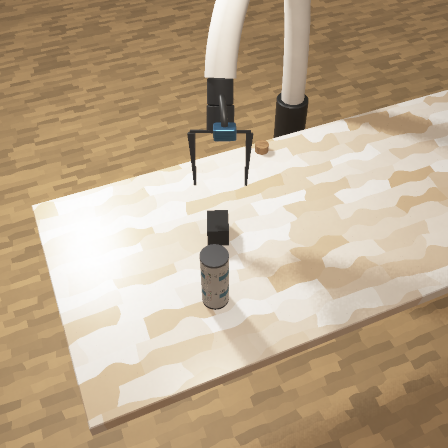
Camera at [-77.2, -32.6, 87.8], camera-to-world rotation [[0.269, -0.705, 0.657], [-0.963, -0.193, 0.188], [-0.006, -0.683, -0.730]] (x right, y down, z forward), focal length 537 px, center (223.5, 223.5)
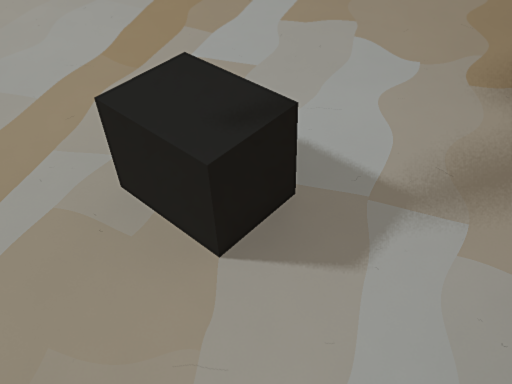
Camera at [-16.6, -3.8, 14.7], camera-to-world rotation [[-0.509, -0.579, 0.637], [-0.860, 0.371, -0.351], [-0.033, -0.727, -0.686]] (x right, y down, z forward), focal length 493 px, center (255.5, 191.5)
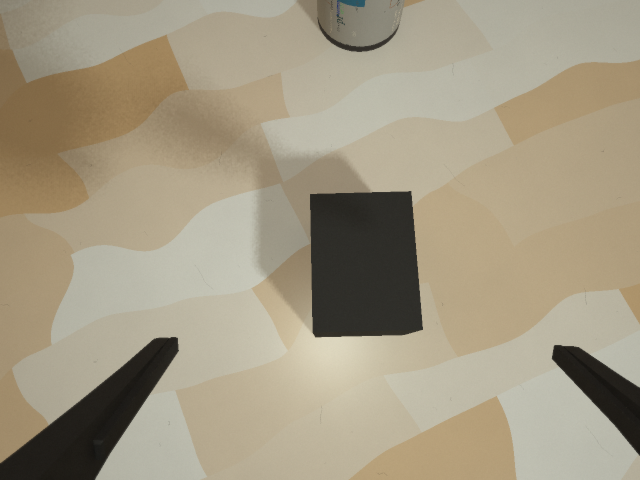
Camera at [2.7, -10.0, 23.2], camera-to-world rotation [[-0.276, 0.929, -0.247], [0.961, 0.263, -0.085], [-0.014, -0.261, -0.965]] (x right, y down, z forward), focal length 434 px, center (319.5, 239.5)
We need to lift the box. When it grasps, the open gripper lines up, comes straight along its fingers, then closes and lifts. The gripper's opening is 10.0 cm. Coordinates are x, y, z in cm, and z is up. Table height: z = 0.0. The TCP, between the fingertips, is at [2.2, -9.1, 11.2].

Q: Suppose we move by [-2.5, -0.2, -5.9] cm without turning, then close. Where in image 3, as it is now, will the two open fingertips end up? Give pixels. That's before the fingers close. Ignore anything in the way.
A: [243, 287] and [485, 292]

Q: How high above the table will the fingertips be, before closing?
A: 5.3 cm

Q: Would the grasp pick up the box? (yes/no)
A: no
